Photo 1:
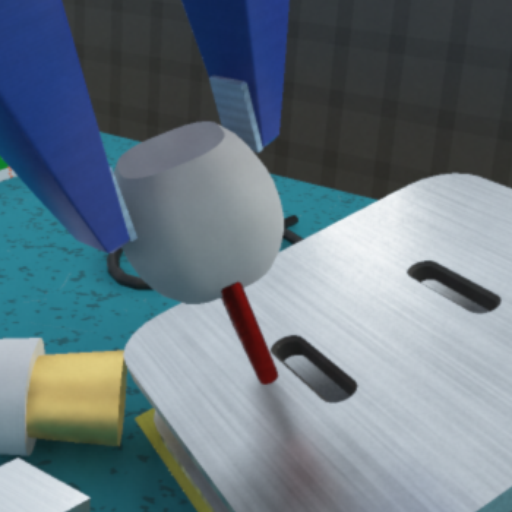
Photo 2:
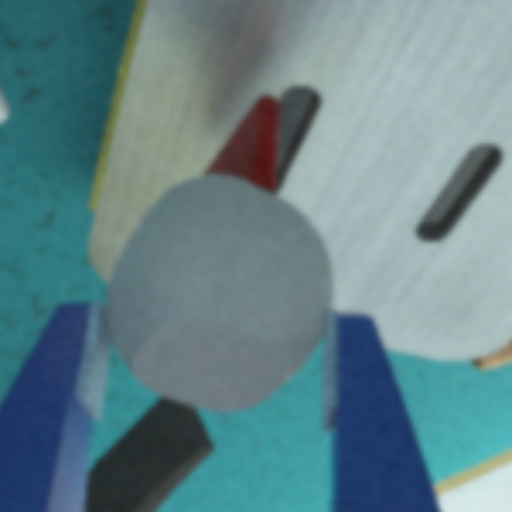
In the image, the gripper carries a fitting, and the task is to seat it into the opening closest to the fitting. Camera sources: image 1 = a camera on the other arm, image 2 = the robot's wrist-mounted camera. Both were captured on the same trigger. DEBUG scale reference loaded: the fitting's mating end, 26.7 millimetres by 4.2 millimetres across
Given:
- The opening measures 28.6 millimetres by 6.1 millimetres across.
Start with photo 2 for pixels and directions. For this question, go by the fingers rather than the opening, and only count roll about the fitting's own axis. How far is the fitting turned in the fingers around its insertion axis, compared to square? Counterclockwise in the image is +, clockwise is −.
-30°

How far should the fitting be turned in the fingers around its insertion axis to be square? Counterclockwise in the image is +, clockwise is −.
30°

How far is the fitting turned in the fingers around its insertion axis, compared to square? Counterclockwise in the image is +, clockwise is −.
-30°

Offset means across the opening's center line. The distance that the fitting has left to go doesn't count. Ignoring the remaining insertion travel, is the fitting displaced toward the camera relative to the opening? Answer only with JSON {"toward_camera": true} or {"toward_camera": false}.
{"toward_camera": true}

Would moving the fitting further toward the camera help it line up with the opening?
No

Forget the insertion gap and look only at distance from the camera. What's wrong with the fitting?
Too close to the camera.

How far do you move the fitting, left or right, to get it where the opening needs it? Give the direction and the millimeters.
8 mm right

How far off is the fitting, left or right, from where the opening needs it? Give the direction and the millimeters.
8 mm left

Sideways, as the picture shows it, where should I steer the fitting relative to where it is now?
Further right

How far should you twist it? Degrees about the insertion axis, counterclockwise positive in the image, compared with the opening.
+12

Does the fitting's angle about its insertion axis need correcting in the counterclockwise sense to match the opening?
Yes.

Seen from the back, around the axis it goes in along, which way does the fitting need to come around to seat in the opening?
Counterclockwise
